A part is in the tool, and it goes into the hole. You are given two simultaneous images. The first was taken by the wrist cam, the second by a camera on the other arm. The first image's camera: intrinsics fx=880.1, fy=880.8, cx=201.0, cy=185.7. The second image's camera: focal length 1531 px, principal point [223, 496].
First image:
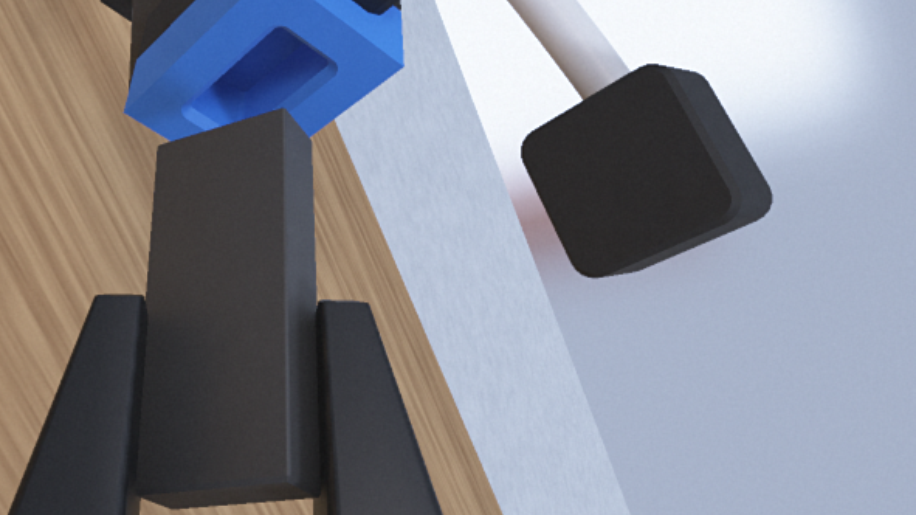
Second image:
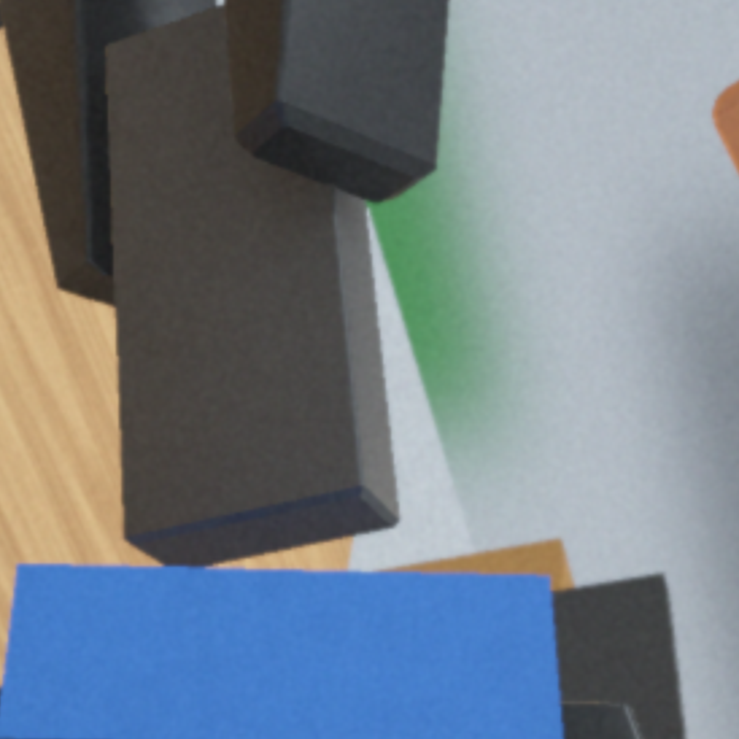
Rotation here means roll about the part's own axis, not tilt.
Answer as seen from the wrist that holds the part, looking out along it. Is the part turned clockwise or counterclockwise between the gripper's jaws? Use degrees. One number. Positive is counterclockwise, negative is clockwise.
29.1
